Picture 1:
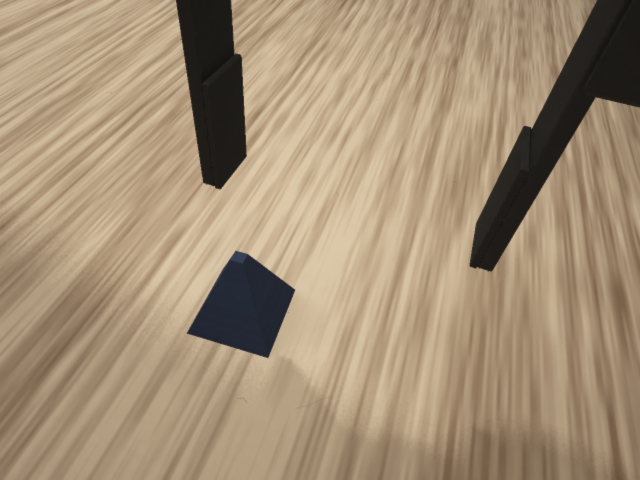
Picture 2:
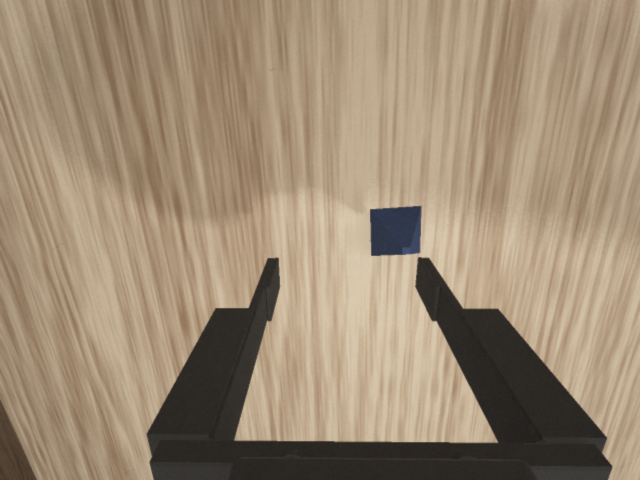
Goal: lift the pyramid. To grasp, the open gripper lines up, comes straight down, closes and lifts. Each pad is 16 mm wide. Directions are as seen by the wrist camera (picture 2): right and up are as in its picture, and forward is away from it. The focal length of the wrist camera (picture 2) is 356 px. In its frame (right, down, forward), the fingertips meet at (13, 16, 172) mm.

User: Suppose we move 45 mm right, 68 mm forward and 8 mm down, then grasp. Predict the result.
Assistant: The fingers miss it, and close on air.

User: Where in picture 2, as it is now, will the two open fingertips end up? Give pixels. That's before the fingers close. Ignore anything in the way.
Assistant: (357, 274) and (455, 274)
